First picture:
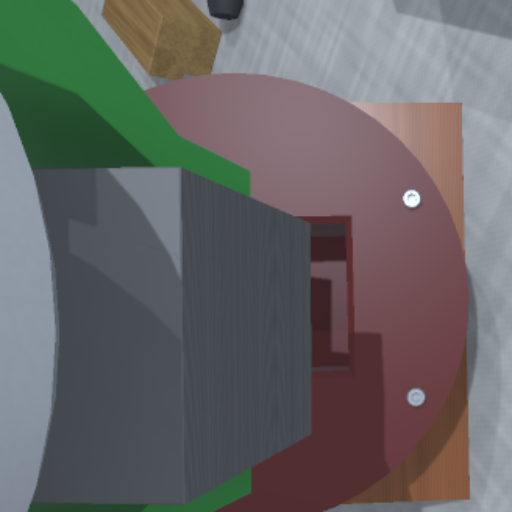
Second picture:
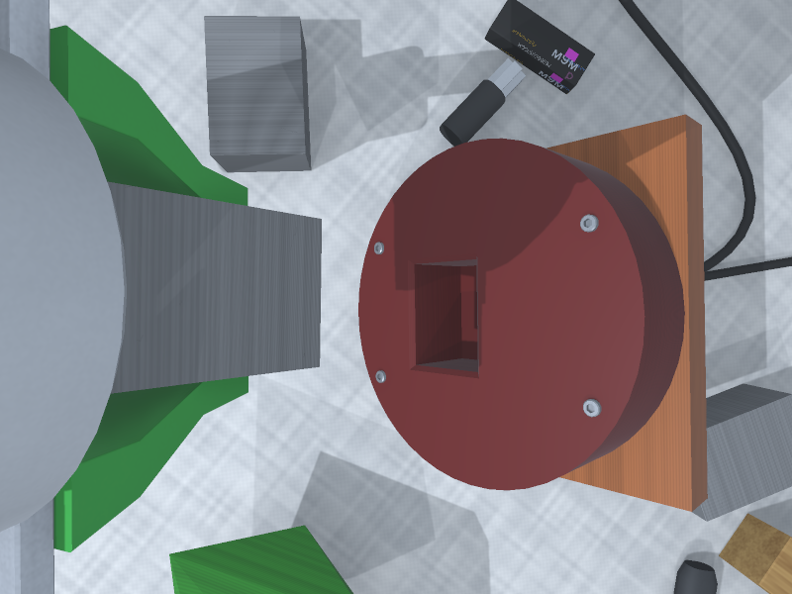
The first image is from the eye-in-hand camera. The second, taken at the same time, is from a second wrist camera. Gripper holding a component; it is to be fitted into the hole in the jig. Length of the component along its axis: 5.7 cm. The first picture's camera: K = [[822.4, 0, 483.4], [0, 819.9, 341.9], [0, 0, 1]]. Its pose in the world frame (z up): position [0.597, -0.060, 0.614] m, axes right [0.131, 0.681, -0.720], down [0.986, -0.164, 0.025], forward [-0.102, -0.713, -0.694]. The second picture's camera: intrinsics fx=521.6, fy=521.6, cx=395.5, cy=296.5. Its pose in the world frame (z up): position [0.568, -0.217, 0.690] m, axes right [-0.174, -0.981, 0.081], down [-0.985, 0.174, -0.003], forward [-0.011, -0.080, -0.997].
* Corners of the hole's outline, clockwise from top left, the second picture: (411, 264), (473, 259), (474, 372), (412, 365)
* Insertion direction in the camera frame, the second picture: [0.72, -0.01, 0.69]
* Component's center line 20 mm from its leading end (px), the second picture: (221, 291)
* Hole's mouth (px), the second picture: (441, 315)
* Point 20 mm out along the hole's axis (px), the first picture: (276, 294)

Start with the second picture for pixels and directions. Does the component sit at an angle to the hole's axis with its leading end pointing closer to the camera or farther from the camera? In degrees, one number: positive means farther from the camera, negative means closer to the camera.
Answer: 8

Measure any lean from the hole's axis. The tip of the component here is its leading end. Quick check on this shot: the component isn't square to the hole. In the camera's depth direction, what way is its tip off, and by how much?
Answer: Away from the camera, 8°

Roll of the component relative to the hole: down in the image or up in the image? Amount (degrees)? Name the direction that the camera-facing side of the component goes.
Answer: 1° down

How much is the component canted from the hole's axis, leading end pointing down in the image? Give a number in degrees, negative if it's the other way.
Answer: 1
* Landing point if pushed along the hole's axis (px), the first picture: (286, 329)
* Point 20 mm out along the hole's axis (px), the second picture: (402, 317)
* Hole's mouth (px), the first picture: (288, 297)
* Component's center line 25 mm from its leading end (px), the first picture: (174, 331)
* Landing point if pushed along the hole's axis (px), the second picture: (442, 292)

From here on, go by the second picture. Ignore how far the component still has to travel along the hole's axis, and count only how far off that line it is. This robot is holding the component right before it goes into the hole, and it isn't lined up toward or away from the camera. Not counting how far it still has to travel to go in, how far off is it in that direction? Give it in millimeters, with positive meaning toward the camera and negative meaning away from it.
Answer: +0.8 mm
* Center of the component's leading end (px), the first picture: (231, 328)
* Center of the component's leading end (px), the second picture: (284, 292)
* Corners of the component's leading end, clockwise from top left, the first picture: (152, 224), (310, 223), (312, 433), (154, 432)

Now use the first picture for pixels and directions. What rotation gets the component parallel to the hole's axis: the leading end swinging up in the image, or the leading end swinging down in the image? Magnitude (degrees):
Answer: 1° down
